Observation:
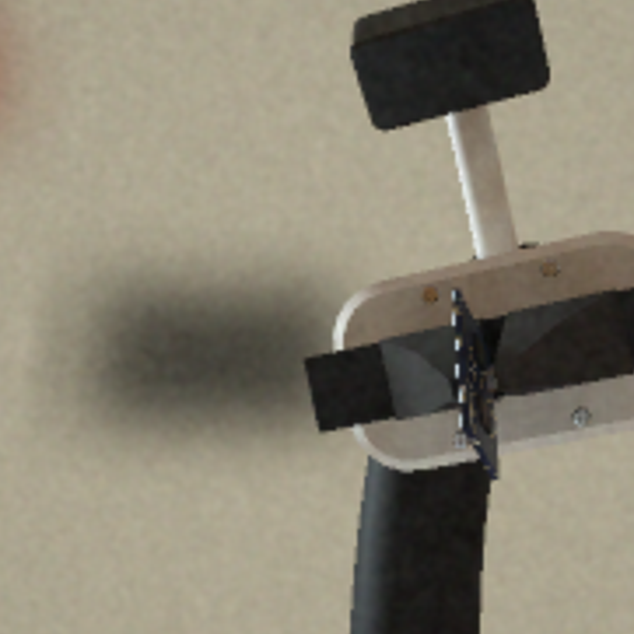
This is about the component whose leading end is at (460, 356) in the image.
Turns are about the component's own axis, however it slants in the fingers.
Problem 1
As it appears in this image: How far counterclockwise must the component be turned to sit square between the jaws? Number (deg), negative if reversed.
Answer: 4
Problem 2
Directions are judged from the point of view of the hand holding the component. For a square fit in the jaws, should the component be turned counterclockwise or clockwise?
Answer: clockwise
